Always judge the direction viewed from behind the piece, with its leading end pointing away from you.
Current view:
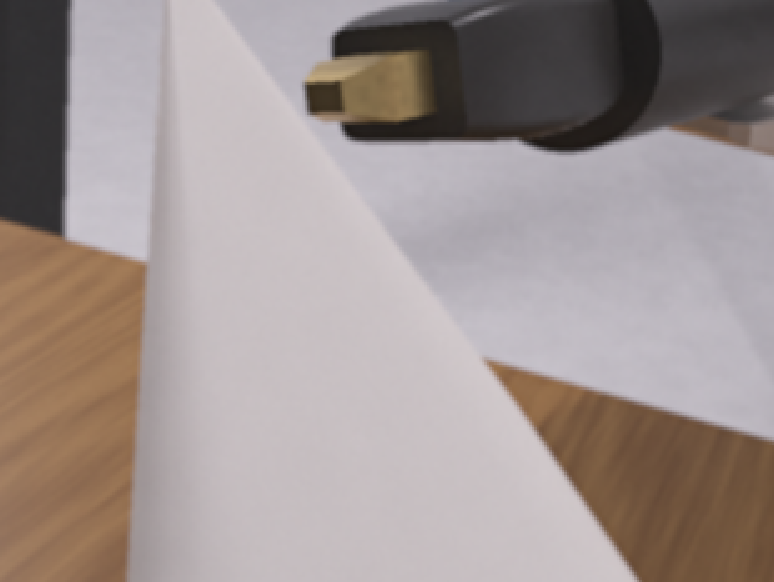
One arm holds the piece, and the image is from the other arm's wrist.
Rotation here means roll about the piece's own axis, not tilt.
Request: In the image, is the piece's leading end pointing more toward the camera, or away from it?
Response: Toward
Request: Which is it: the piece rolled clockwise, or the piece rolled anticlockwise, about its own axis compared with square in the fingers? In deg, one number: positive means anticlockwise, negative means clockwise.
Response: -16
